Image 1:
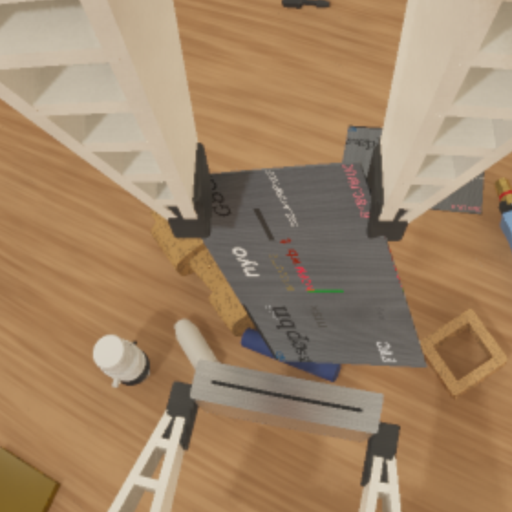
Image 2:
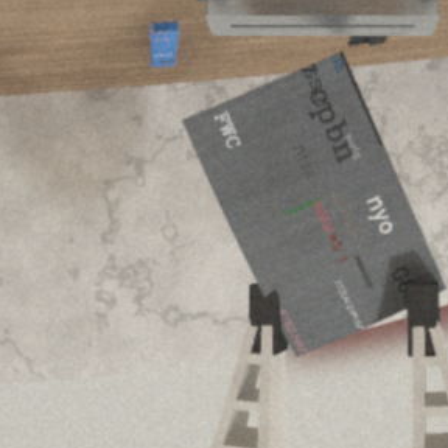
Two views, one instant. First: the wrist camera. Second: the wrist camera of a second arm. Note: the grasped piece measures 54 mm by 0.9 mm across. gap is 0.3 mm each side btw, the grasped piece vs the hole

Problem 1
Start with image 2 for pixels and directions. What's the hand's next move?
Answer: Tilt the grasped piece's tail end 25° left and 19° towards the camera, pivoting on its tip. Shift the grasped piece 18 mm right and 14 mm towards the camera. Then guide it straight in.
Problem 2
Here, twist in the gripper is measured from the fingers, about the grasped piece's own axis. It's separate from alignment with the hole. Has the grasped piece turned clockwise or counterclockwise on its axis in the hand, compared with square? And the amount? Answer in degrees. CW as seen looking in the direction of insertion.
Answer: clockwise, 16°
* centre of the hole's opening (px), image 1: [286, 396]
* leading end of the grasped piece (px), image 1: [348, 363]
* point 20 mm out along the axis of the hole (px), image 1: [287, 387]
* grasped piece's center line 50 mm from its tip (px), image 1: [301, 265]
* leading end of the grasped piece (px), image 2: [262, 85]
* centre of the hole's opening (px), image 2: [322, 26]
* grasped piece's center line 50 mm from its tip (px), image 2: [327, 231]
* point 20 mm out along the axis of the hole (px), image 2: [322, 91]
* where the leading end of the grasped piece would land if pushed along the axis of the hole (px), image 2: [264, 43]
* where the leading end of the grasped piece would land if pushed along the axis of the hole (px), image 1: [344, 371]
